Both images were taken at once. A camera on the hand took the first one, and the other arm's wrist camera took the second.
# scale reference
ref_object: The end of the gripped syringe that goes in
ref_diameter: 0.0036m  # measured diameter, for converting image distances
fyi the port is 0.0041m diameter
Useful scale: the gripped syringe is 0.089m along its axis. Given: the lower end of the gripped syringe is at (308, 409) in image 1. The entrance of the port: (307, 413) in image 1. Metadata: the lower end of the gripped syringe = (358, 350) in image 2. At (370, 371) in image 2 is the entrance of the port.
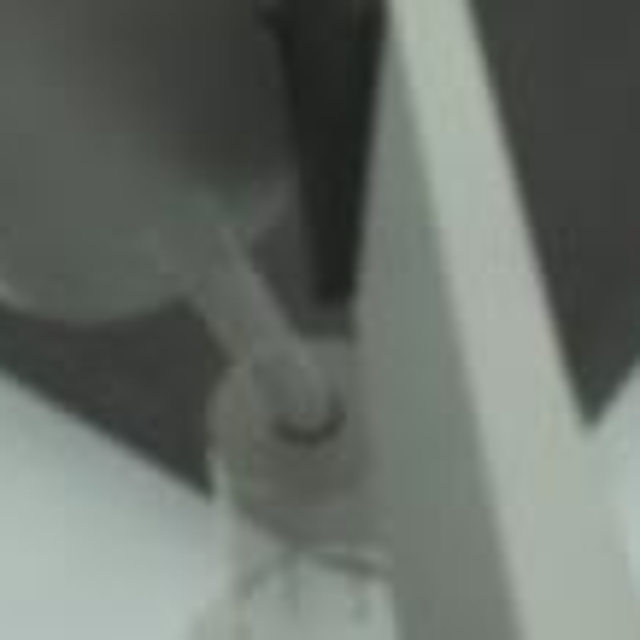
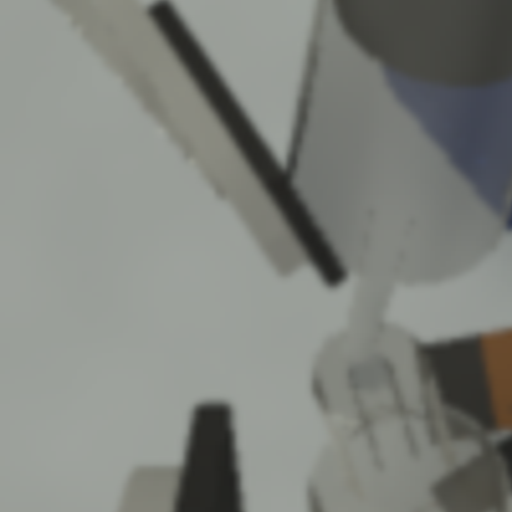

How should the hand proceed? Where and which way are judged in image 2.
Swing the gripped syringe's upper end 18.0° left and 4.8° to the near side, pivoting on its leading end. Move the gripped syringe 1.3 mm to the near side. Then slide it straight in.
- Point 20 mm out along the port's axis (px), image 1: (282, 167)
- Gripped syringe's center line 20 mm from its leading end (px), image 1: (156, 187)
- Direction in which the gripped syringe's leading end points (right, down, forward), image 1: [0.41, 0.70, 0.58]
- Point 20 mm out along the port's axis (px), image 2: (337, 267)
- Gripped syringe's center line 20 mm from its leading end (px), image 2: (392, 212)
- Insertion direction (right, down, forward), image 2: [0.01, 0.43, 0.90]
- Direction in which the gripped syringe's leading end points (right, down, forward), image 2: [-0.25, 0.57, 0.78]
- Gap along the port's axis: 2.1 mm
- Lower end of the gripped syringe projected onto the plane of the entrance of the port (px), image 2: (362, 360)
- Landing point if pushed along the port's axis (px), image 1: (310, 434)
